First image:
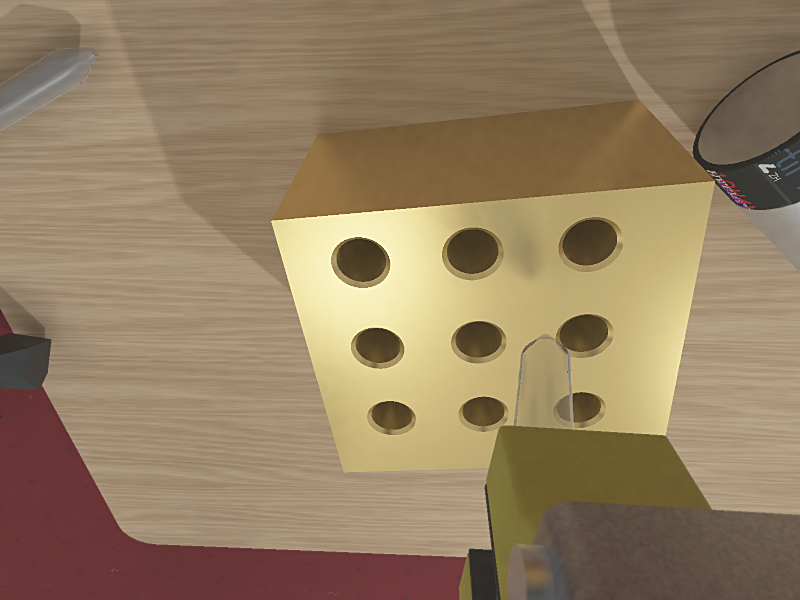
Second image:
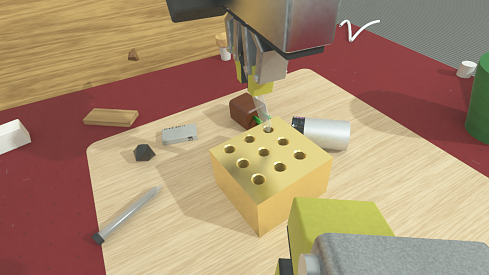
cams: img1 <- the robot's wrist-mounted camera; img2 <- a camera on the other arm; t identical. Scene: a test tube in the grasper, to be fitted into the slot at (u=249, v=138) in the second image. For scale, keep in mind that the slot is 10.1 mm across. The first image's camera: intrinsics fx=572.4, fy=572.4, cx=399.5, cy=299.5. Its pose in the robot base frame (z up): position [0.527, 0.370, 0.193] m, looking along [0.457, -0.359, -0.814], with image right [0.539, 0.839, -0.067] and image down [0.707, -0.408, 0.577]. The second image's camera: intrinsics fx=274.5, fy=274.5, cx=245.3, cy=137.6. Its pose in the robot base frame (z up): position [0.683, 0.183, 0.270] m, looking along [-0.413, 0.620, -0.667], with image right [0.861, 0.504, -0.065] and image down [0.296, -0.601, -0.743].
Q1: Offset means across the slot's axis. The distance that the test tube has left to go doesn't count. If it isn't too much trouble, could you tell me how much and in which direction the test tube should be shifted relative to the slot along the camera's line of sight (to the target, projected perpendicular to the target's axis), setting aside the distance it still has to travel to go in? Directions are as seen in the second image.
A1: 4 mm away from the camera
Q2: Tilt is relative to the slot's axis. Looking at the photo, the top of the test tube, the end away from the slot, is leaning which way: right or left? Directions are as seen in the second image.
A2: left
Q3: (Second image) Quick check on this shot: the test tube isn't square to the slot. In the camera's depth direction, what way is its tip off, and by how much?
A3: Toward the camera, 3°
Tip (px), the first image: [545, 338]
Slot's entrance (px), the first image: [472, 254]
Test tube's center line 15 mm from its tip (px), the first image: [544, 382]
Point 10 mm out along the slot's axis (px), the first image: [474, 283]
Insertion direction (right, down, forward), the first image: [0.07, -0.58, 0.81]
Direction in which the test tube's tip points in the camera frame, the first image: [0.23, -0.43, 0.87]
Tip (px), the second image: [268, 131]
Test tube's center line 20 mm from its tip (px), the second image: [263, 113]
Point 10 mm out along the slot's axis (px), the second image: [248, 130]
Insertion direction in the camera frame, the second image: [0.06, 0.74, 0.67]
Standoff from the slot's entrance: 11 mm
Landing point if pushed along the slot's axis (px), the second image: [268, 140]
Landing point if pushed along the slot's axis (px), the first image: [538, 304]
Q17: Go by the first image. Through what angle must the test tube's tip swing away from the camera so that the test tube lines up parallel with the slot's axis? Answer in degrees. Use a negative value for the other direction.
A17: -11
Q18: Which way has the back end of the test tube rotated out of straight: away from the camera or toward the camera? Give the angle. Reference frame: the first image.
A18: Toward the camera, 11°
